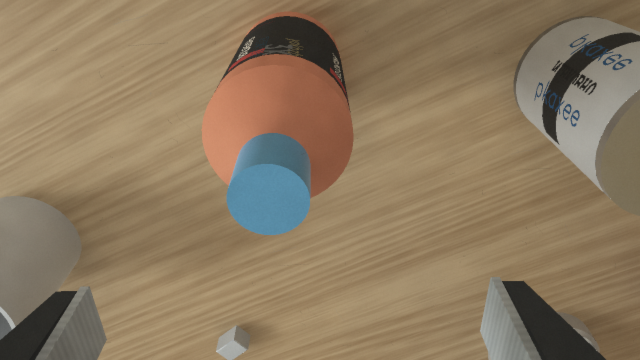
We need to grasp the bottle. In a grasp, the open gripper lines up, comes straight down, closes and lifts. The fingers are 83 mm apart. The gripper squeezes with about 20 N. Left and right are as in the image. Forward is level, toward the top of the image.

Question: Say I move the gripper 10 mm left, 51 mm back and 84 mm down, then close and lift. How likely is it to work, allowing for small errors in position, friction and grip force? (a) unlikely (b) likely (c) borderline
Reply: a
